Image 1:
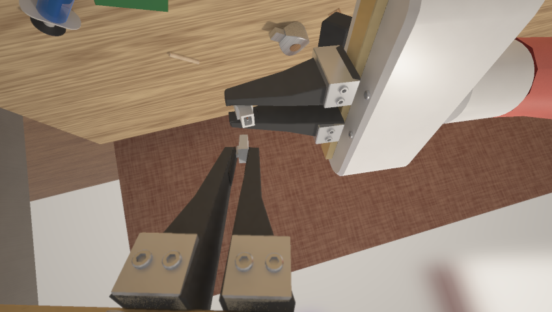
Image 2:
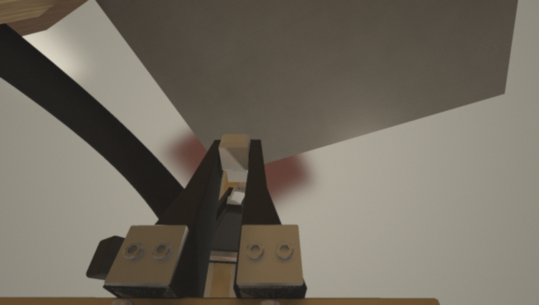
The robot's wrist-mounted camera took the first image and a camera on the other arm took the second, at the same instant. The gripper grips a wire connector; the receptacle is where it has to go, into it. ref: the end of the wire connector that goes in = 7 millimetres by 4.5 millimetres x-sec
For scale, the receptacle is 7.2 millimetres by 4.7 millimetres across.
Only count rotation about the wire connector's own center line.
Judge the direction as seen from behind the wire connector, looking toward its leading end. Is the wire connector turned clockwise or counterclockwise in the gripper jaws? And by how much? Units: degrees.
1 degree counterclockwise
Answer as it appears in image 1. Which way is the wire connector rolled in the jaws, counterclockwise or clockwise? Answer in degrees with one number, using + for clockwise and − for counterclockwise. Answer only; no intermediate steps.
-1
